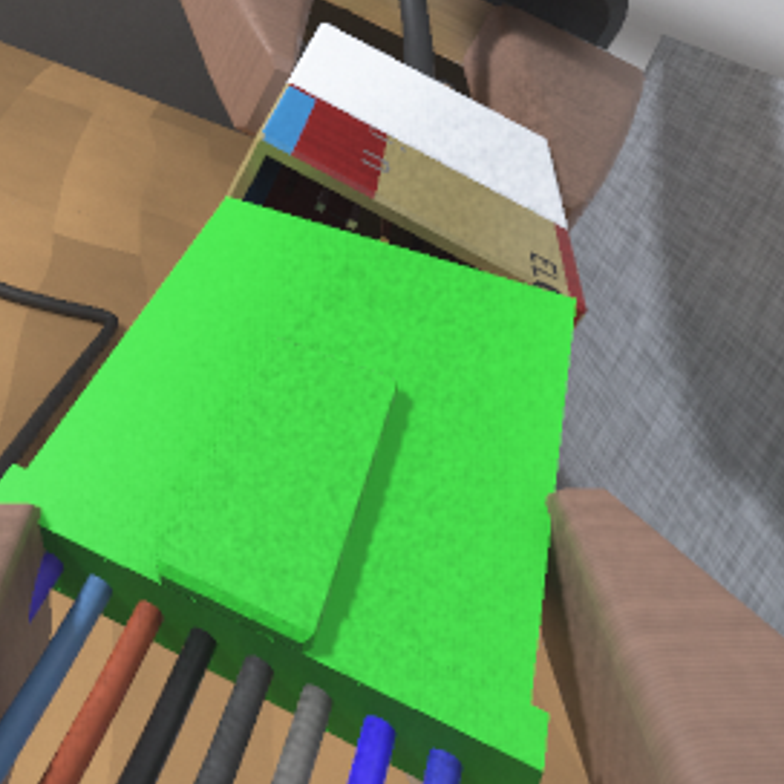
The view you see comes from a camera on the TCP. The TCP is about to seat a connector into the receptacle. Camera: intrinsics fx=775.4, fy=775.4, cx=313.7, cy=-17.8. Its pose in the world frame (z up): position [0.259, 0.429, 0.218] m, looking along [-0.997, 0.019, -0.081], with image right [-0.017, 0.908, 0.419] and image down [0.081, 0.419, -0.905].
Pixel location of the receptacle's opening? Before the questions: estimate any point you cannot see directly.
(398,260)

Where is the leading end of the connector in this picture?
(387,268)

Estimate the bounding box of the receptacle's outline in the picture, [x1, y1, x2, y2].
[238, 154, 565, 365]

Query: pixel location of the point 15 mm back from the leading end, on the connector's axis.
(315,444)

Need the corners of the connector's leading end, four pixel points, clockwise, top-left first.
(228,194), (576,295), (564,350), (230,245)

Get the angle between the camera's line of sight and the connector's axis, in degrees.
47°

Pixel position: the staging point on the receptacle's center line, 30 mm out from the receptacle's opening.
(346,649)

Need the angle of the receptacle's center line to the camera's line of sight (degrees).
34°

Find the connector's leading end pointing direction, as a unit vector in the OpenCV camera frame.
[0.37, -0.40, 0.84]

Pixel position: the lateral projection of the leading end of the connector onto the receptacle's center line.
(393,292)

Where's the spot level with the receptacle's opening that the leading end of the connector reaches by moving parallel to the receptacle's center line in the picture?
(391,237)

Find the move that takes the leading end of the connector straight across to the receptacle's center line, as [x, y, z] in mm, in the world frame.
[-0.3, 1.3, -1.6]

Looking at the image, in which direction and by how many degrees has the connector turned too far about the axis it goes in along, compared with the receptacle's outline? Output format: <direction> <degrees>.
counterclockwise 22

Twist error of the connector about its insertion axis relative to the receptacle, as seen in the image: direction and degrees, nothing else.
counterclockwise 22°

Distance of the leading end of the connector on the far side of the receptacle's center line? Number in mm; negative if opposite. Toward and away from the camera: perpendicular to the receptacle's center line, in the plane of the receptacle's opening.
-2.0

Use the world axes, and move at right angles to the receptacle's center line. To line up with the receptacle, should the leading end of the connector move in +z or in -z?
-z

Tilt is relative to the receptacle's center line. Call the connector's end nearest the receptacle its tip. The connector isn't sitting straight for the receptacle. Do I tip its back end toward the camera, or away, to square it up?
Toward

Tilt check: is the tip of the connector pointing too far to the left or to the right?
right

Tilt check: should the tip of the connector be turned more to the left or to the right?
left

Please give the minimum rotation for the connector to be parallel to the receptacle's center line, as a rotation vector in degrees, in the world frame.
[0, -14, 6]

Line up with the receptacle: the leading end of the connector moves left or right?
right

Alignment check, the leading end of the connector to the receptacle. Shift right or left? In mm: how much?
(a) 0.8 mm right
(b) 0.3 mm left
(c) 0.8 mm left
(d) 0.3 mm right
a

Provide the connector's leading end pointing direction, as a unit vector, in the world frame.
[-0.88, 0.18, 0.45]
